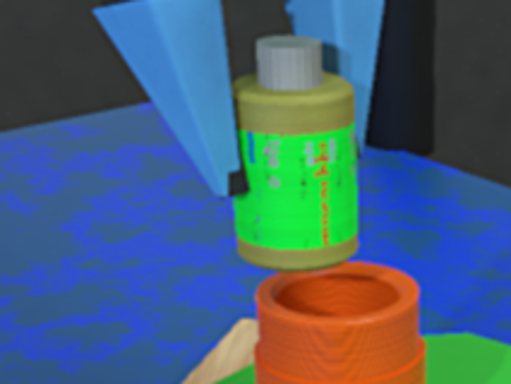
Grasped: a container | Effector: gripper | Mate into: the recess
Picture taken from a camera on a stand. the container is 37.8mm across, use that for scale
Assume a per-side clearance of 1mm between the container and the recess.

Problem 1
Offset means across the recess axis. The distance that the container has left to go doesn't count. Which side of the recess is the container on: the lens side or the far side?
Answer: the lens side
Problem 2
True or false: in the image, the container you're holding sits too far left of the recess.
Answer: True
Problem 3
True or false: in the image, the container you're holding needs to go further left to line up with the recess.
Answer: False
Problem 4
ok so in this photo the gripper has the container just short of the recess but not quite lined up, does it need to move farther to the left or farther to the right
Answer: farther to the right
